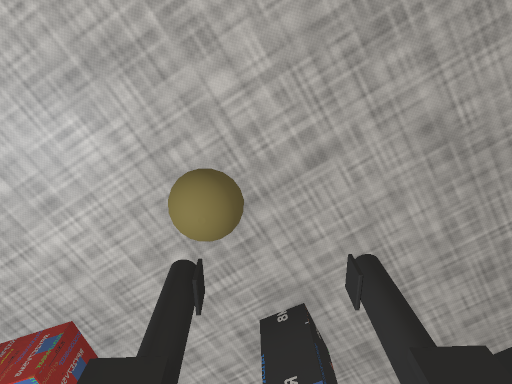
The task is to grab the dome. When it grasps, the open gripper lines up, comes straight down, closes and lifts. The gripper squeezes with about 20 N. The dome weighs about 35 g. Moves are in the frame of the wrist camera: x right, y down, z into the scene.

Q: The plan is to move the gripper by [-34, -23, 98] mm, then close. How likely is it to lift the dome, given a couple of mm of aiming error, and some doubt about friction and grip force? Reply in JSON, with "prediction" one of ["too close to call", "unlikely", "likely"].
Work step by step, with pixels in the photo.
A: Open fingertips: [179, 212] and [266, 209]
Their height above the table: 15 mm
Way in: a finger hits the dome at [177, 219].
Answer: {"prediction": "unlikely"}
